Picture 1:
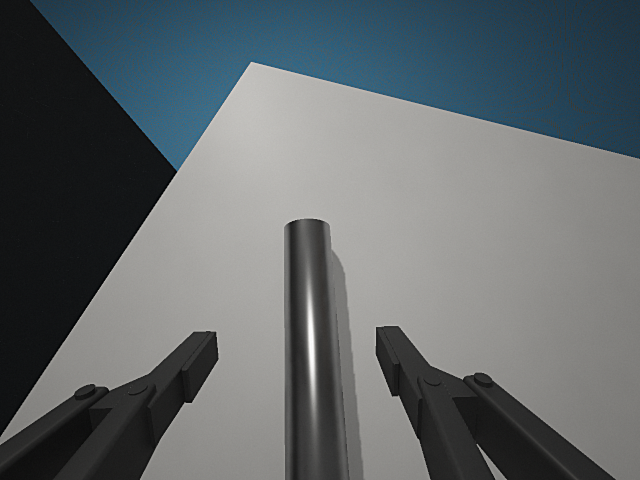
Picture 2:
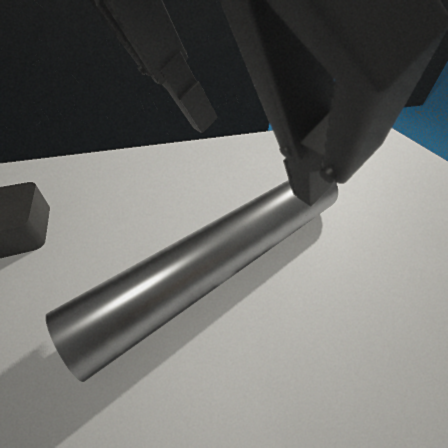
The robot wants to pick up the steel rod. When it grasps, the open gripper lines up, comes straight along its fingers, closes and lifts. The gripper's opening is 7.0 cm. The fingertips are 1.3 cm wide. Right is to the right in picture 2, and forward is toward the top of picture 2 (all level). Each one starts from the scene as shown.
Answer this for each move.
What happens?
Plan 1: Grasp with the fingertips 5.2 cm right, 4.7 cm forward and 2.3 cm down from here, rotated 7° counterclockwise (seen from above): The fingers miss it, and close on air.
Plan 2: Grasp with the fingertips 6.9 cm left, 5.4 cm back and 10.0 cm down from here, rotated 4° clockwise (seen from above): A finger hits the table on the way in.
